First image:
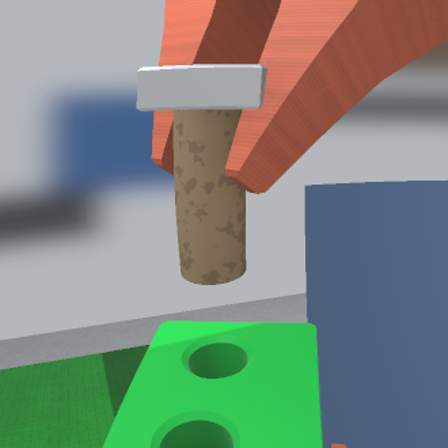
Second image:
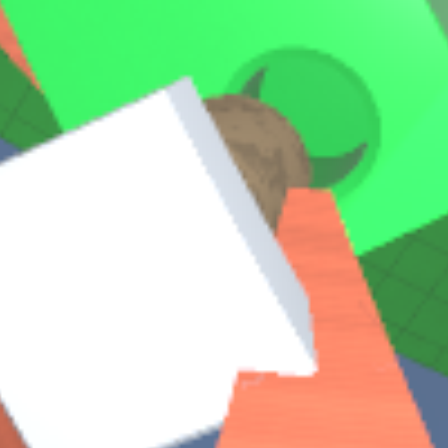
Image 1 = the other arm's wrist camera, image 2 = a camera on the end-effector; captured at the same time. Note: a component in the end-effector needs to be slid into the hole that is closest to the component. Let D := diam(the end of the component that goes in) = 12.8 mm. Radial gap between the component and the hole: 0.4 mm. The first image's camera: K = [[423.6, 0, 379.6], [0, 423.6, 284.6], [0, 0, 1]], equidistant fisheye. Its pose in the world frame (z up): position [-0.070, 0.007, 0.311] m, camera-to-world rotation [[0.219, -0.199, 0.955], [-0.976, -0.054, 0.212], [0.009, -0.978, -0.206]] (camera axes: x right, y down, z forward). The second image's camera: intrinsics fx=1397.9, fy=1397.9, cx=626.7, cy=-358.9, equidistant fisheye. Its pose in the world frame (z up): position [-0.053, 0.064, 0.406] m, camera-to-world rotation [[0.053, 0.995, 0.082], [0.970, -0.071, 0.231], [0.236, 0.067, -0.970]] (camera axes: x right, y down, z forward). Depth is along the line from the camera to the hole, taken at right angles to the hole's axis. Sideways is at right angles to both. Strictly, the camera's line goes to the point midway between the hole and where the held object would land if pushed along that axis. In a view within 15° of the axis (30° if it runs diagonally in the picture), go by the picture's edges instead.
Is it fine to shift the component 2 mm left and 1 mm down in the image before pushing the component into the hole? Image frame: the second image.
Not yet. That move goes the wrong way. Move the component 2 mm right and 1 mm down in the image. Then guide it straight in.

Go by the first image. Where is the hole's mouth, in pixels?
(217, 355)

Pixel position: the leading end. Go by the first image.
(213, 269)

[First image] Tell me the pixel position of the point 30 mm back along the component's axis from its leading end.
(210, 109)

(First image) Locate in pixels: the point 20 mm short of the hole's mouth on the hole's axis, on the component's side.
(206, 272)

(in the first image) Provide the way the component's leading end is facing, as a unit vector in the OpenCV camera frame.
[-0.11, 0.89, 0.45]

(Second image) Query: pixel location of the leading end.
(235, 169)

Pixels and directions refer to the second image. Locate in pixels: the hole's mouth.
(298, 128)

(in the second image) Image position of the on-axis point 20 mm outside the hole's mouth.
(264, 173)

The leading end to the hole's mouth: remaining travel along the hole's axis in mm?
21 mm

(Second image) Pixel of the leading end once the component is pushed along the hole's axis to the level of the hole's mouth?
(275, 122)

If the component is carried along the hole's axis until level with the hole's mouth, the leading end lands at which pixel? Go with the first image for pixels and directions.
(223, 359)

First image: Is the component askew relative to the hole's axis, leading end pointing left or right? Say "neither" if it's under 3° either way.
neither
